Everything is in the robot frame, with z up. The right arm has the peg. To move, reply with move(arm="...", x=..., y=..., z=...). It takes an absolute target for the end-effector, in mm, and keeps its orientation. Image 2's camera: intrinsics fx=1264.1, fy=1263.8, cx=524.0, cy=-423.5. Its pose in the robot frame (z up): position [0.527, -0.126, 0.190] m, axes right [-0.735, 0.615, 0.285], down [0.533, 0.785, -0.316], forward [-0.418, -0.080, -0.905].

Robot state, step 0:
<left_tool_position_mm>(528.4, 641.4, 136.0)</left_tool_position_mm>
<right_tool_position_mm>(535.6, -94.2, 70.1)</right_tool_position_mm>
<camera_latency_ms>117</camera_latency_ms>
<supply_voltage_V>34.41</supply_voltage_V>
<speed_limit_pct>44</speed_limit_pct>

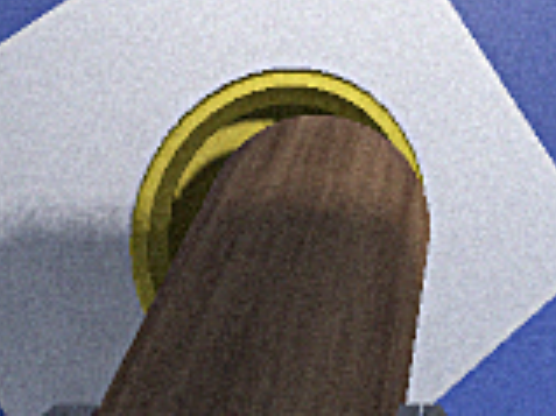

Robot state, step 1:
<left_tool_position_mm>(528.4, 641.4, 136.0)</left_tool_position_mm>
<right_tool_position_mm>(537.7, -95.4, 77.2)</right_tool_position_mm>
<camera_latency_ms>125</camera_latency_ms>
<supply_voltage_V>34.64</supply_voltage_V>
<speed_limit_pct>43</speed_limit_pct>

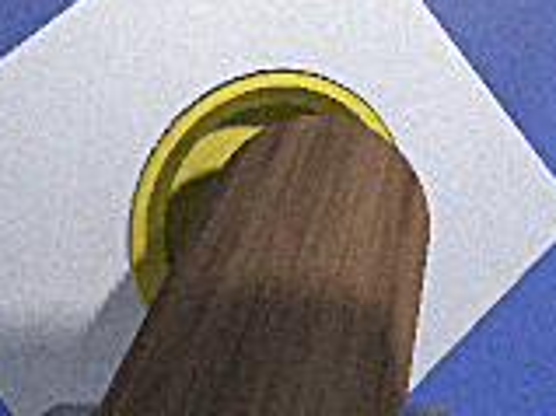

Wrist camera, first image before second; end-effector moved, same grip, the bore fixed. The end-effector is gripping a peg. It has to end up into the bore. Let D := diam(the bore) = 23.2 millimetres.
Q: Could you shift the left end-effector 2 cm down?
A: move(arm="left", x=528.4, y=641.4, z=116.0)
